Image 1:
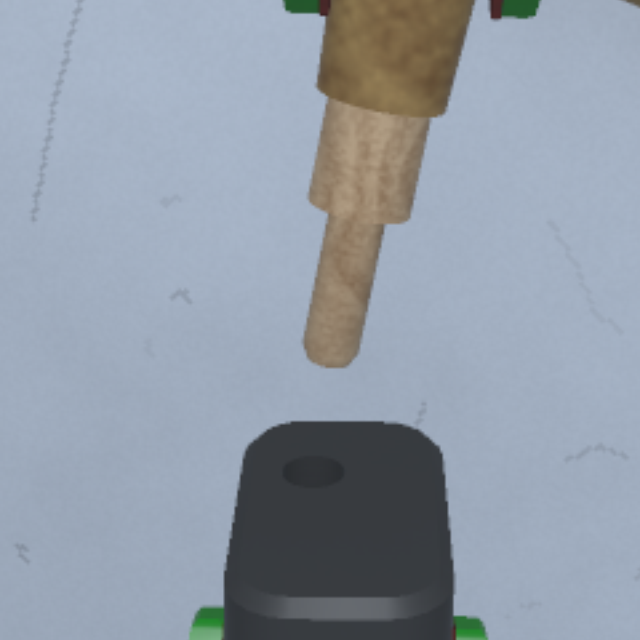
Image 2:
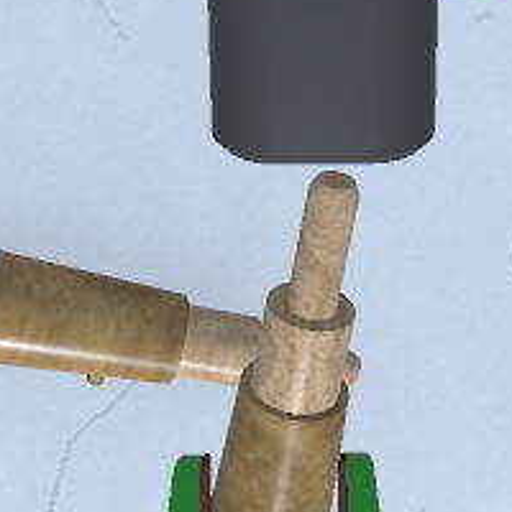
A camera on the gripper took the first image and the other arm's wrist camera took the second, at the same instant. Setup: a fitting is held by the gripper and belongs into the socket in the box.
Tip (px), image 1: [328, 359]
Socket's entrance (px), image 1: [313, 471]
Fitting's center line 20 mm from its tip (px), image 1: [369, 158]
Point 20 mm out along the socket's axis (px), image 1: [315, 276]
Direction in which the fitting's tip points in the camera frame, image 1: [-0.20, 0.96, 0.20]
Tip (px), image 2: [336, 179]
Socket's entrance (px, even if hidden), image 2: [349, 83]
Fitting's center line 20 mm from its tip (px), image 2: [303, 342]
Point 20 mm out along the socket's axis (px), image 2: [348, 263]
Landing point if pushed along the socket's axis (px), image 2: [336, 78]
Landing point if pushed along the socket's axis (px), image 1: [326, 464]

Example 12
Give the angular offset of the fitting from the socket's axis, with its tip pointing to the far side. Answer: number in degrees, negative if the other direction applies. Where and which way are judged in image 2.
-3.2

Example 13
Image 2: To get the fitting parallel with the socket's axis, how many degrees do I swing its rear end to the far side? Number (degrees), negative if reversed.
-3.2

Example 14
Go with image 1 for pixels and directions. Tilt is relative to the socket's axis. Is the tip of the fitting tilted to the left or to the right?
The tip is tilted to the left.

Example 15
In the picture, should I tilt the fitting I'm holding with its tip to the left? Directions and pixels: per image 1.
No

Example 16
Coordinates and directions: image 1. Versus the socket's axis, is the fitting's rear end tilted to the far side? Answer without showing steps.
Yes

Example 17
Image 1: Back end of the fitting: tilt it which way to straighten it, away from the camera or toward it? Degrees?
Toward the camera, 3.2°

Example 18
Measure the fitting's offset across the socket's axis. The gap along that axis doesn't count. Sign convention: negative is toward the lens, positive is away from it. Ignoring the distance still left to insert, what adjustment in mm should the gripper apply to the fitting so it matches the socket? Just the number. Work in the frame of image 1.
-1.3

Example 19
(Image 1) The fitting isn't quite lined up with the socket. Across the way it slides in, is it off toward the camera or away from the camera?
away
